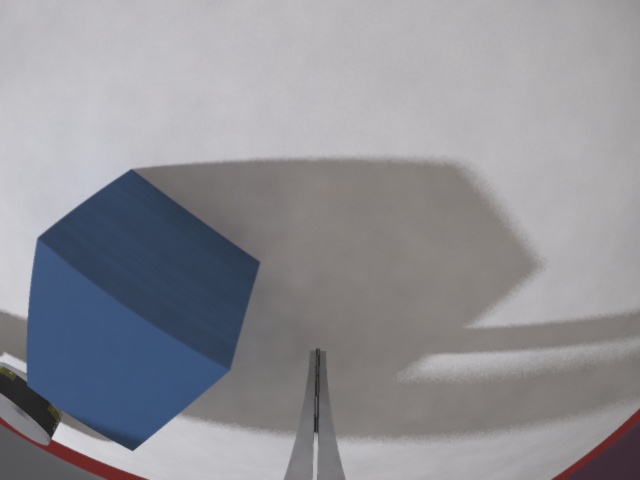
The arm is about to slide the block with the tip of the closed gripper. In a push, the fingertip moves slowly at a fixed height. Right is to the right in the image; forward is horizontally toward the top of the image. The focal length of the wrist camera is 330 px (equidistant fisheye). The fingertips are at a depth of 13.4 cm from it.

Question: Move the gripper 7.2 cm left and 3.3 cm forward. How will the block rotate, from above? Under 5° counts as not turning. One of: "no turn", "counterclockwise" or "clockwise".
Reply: counterclockwise

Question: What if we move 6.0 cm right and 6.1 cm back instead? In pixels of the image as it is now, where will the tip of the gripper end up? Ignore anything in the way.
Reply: (422, 422)

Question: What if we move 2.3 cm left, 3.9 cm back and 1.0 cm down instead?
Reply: (274, 389)

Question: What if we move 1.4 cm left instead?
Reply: (285, 359)

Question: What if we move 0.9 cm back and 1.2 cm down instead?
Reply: (318, 352)

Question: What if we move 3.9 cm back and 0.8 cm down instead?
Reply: (318, 393)
